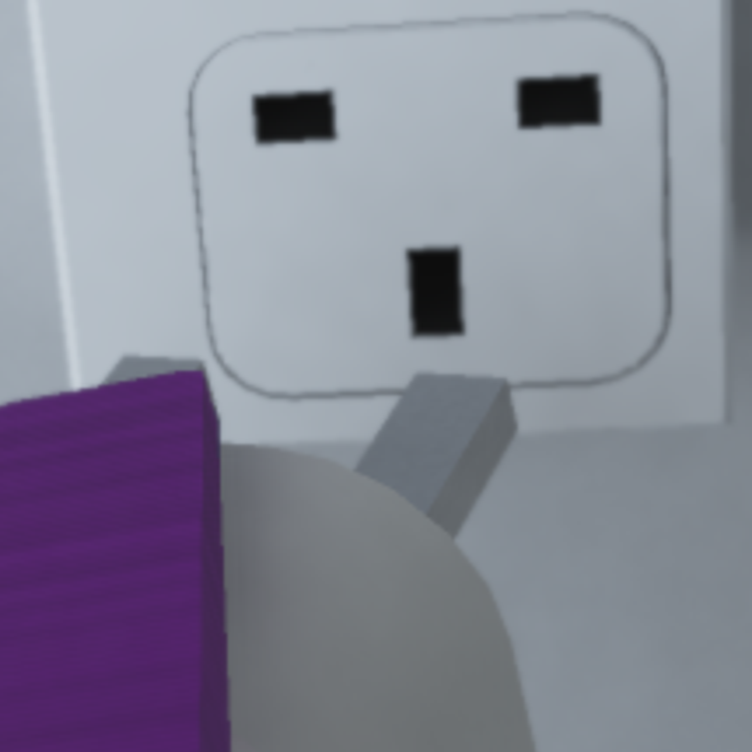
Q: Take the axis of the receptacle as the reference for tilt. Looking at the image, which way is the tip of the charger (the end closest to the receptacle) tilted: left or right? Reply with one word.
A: right
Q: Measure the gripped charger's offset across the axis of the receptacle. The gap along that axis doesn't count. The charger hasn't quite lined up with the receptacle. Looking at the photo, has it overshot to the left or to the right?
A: It has overshot to the left.
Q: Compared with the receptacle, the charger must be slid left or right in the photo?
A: Right
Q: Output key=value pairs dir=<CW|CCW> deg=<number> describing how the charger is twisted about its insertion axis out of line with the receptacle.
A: dir=CCW deg=7
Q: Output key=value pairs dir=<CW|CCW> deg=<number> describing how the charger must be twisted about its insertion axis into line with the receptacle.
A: dir=CW deg=7
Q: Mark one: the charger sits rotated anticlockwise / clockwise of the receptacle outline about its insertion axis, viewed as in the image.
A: anticlockwise
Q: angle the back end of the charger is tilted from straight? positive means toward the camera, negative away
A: -8°
